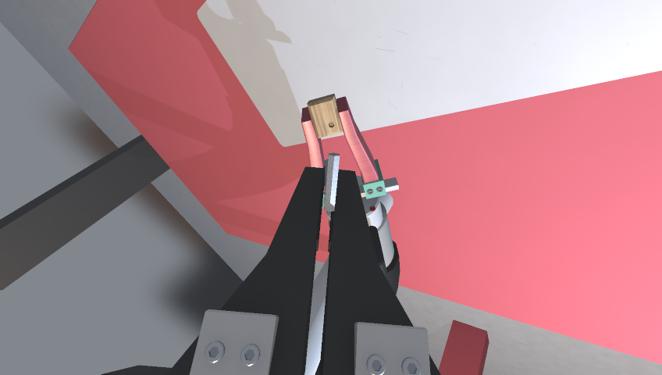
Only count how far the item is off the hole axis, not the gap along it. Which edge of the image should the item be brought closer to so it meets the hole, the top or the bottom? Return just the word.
top
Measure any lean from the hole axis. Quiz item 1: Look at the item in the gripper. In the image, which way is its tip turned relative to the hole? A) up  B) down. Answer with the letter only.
B
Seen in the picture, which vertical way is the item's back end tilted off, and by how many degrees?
Up, 4°
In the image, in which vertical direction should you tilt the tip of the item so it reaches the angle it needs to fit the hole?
Up
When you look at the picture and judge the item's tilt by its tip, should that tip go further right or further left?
The tip should go further right.
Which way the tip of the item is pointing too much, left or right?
It points too much to the left.
